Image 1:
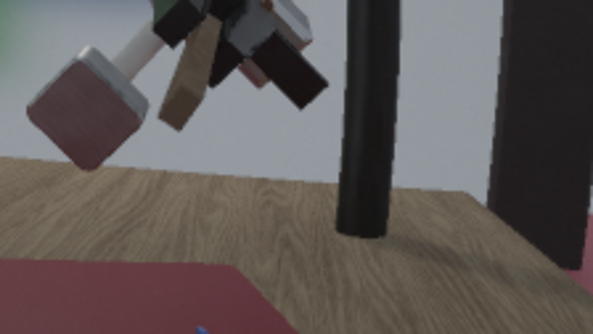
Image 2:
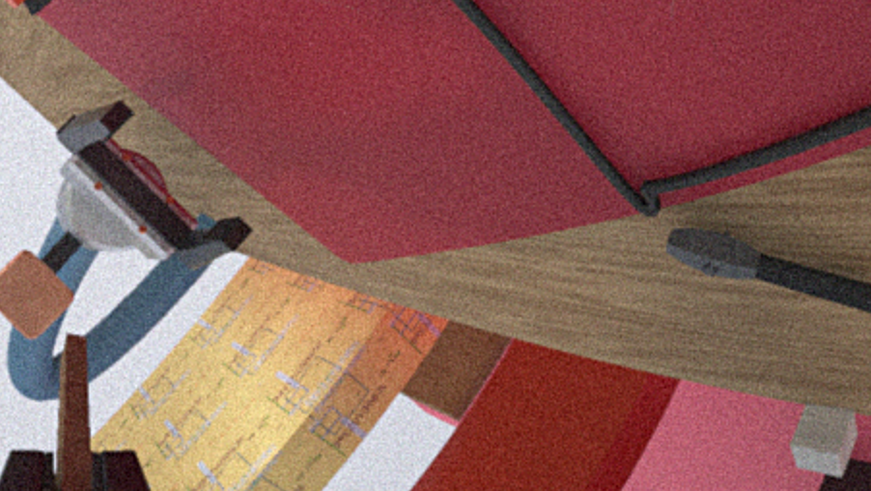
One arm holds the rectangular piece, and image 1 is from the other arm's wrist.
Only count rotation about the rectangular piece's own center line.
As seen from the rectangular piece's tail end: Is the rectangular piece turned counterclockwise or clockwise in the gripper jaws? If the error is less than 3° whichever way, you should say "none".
Clockwise

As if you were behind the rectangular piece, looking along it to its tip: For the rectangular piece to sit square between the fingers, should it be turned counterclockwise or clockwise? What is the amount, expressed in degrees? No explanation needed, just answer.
11° counterclockwise

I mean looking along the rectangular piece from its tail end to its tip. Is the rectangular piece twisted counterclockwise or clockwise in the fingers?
Clockwise
